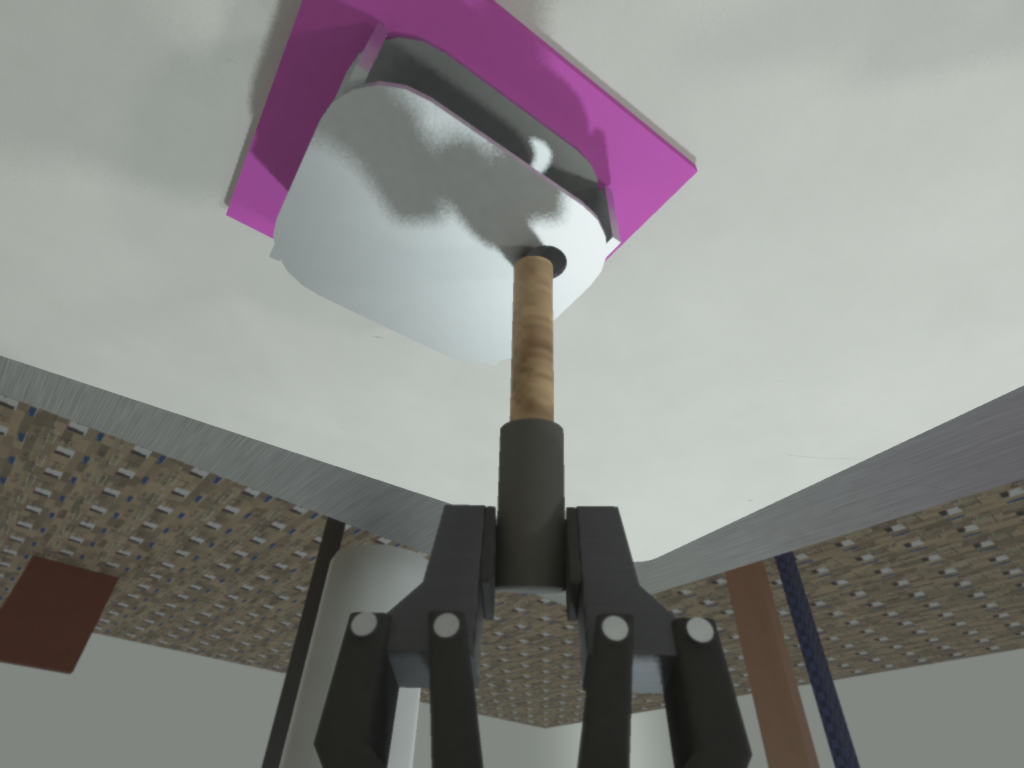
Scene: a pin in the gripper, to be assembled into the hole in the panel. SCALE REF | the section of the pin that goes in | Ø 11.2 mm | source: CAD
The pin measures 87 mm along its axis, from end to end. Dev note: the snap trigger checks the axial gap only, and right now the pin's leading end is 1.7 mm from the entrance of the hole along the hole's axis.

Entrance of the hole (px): x=545, y=263
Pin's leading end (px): x=533, y=267
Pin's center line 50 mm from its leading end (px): x=531, y=434
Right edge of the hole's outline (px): x=567, y=262
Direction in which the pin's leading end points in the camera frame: [0.02, -0.91, 0.41]
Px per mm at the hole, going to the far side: 2.8
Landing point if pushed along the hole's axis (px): x=533, y=264

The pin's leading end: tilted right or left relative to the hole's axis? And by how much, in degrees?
Right, 1 degree

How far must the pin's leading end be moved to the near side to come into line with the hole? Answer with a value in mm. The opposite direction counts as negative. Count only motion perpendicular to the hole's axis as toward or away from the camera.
0.3

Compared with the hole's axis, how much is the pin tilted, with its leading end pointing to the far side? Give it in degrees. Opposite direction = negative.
-16
